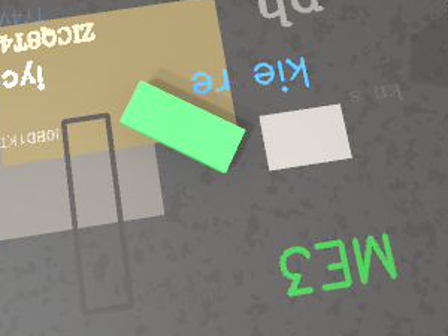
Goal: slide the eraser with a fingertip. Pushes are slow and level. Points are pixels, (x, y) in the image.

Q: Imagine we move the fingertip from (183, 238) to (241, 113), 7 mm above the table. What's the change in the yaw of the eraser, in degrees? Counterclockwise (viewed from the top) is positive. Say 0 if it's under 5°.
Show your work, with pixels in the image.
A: In the image, it goes mostly up.
The center of mass is at (182, 127).
The push's line passes right of the center of mass.
Pushing up, right of the center of mass, turns it counterclockwise.
Answer: 60
